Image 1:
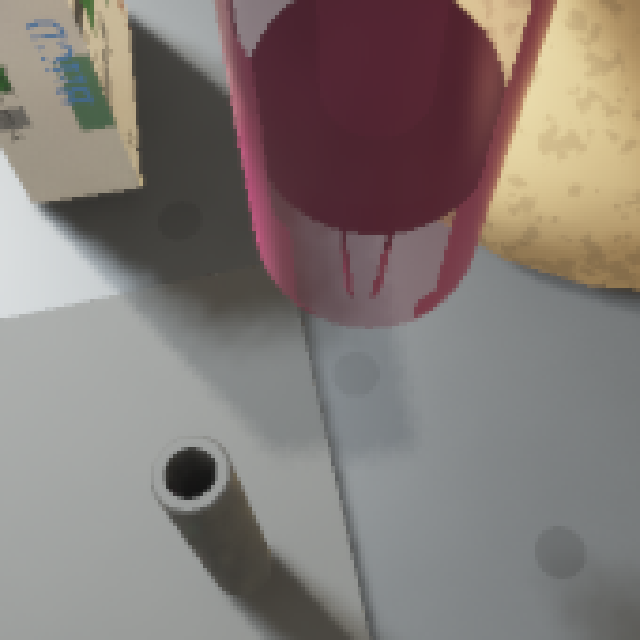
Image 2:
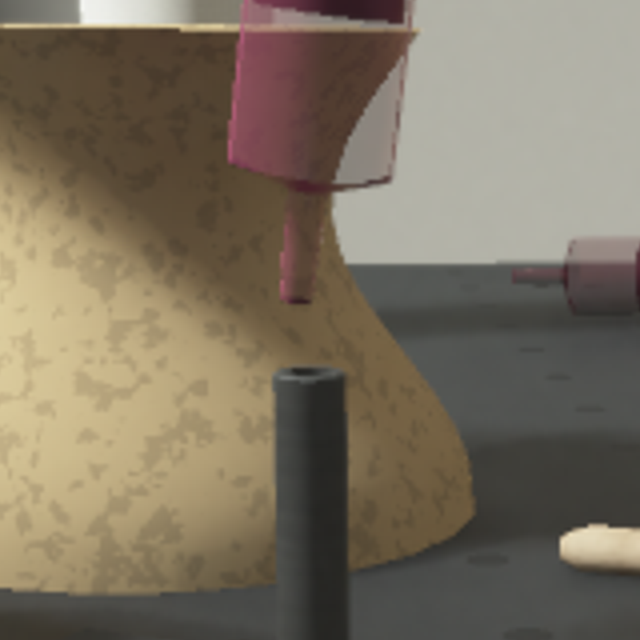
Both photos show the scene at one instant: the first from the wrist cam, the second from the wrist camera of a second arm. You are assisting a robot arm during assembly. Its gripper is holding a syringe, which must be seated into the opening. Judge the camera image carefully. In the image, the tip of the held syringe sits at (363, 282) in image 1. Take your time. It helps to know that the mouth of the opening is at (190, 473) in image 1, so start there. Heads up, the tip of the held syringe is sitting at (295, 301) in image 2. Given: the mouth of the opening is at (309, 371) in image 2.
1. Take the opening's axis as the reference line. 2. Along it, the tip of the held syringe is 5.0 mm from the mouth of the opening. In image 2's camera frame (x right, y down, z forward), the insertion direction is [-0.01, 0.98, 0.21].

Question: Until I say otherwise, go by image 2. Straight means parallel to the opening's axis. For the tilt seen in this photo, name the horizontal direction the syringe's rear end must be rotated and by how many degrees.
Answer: Left, 7°
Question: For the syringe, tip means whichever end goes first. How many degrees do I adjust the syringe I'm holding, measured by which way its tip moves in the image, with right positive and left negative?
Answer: 7°
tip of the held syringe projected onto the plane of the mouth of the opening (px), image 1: (364, 300)
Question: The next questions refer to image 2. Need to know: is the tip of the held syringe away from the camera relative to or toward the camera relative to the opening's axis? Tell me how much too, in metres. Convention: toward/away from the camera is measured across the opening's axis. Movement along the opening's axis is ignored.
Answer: away, 0.0298 m
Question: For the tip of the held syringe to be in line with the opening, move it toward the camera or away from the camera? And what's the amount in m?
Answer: toward, 0.0298 m
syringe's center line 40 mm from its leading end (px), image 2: (327, 22)
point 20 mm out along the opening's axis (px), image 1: (156, 413)
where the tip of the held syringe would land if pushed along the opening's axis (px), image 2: (296, 335)
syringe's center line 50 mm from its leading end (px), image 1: (378, 70)
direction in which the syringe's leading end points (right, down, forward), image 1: [-0.05, 0.35, 0.94]
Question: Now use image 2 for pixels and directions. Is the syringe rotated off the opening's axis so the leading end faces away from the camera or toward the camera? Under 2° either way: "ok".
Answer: away
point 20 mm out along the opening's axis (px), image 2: (307, 218)
